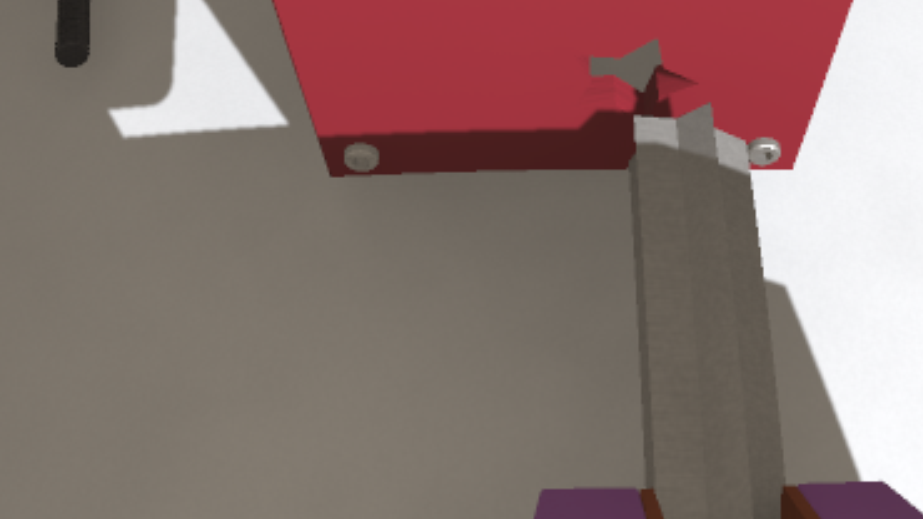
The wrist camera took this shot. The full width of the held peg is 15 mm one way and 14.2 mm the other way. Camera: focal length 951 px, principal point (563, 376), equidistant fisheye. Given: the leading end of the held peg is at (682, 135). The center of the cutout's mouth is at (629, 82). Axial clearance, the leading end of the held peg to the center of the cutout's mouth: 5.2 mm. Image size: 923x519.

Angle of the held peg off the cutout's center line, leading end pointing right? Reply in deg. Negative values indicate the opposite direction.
1
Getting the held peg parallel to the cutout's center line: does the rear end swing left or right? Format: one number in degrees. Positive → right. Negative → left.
1
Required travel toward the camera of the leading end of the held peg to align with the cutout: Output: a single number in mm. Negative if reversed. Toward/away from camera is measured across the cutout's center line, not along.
4.7
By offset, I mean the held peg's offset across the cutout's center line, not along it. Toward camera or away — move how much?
4.7 mm toward the camera.
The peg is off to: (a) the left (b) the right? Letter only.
b
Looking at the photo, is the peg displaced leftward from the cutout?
No
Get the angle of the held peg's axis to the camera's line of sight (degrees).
53°
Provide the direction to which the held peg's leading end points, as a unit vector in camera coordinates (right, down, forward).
[-0.01, -0.92, 0.39]
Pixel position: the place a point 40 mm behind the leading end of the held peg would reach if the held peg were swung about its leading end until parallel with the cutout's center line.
(713, 446)
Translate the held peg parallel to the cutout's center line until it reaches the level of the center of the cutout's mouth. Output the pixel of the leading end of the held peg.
(678, 102)
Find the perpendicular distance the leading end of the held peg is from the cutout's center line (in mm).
7.4 mm
